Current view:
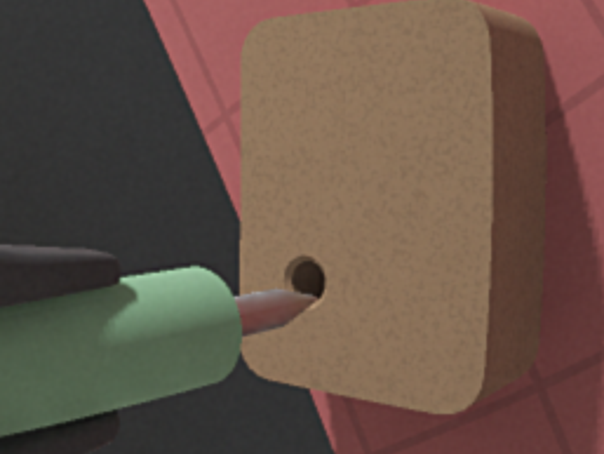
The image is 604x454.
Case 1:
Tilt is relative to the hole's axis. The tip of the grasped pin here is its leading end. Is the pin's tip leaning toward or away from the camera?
It's leaning toward the camera.

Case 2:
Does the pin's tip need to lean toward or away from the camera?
It needs to lean away from the camera.

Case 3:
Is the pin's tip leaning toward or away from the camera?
It's leaning toward the camera.

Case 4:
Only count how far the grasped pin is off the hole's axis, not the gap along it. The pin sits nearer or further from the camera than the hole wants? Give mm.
Nearer, 15.9 mm.
